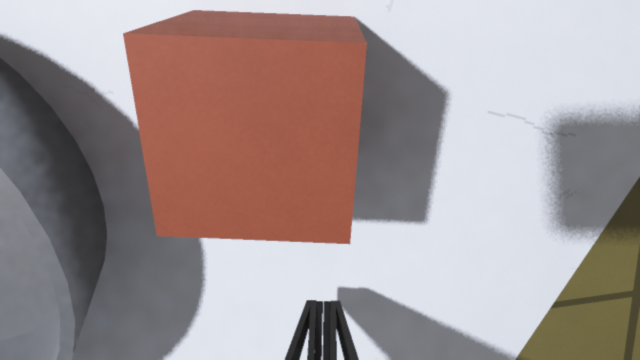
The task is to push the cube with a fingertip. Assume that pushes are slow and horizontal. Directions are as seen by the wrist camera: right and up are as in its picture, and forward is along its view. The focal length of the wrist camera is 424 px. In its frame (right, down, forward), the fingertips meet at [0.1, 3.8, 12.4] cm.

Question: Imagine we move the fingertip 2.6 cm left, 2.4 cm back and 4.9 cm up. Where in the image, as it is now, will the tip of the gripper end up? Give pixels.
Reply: [213, 133]

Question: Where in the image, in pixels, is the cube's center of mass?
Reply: [264, 116]

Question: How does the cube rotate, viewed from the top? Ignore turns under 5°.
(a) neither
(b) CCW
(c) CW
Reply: c
